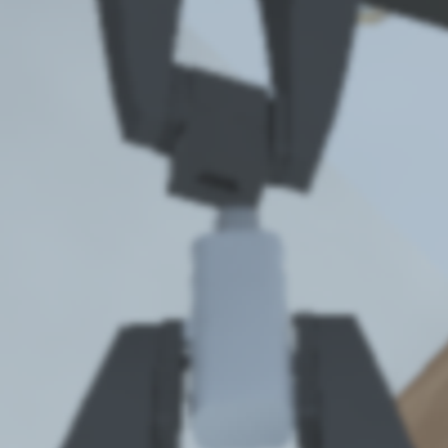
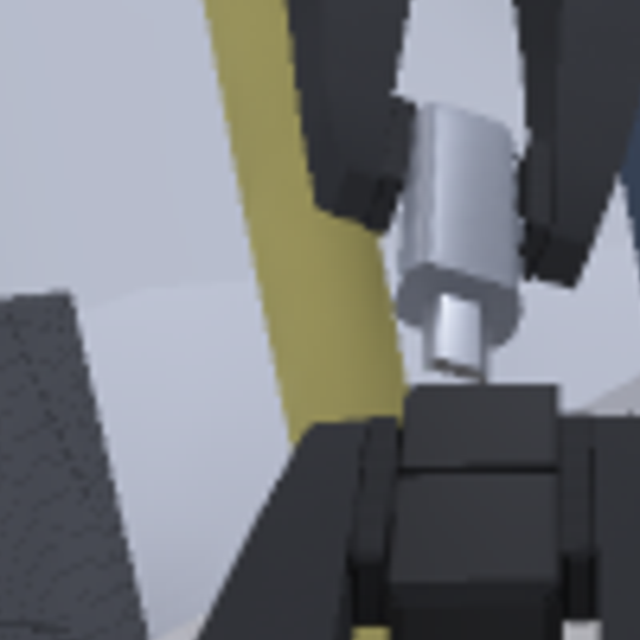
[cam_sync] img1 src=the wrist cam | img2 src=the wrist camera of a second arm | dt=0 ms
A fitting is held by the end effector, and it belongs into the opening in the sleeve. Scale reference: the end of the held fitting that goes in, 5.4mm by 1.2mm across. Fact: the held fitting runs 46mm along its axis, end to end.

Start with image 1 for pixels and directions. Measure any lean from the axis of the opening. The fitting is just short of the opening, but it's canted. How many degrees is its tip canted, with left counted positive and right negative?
+2°

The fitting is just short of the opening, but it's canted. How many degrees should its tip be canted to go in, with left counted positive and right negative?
-2°

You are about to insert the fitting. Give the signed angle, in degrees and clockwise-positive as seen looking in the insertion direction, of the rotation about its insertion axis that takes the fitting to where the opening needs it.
+20°

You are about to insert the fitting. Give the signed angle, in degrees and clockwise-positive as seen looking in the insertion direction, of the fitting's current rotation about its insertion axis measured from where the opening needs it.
-20°

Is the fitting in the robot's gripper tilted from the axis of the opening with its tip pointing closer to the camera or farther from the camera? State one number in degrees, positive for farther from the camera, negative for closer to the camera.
0

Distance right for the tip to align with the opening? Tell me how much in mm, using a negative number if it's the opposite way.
-2.2

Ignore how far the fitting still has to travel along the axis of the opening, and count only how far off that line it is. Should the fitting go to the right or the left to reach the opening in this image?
The left

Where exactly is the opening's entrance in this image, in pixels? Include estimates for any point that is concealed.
(218, 181)

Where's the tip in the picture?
(235, 212)

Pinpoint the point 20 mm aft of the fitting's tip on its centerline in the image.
(238, 294)

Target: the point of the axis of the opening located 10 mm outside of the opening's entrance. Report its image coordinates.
(216, 217)

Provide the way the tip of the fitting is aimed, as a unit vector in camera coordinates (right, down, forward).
[-0.05, -0.36, 0.93]

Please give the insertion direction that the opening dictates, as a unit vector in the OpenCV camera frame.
[-0.03, -0.36, 0.93]

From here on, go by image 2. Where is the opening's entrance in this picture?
(483, 427)

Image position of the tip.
(457, 370)

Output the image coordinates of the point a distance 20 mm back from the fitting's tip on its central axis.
(459, 257)

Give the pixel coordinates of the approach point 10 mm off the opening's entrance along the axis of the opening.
(486, 364)

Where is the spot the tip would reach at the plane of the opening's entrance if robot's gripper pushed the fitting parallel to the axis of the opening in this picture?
(454, 422)

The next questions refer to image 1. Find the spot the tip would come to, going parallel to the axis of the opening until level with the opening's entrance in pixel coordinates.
(236, 183)

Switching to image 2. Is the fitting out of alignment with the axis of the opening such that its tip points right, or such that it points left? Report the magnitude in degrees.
2 degrees right

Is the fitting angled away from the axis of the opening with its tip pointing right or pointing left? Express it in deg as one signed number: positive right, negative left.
2
